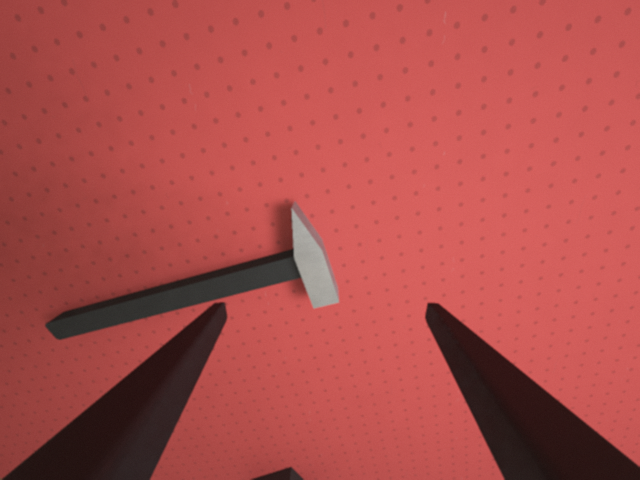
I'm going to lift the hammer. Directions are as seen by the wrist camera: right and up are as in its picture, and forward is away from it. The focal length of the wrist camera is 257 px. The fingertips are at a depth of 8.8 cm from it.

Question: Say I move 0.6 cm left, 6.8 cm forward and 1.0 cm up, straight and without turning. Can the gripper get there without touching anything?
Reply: Yes.

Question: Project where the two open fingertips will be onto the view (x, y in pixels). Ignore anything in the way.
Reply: [256, 263] and [369, 263]

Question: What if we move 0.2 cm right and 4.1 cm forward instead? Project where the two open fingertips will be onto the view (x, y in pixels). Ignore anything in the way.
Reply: [259, 286] and [394, 286]
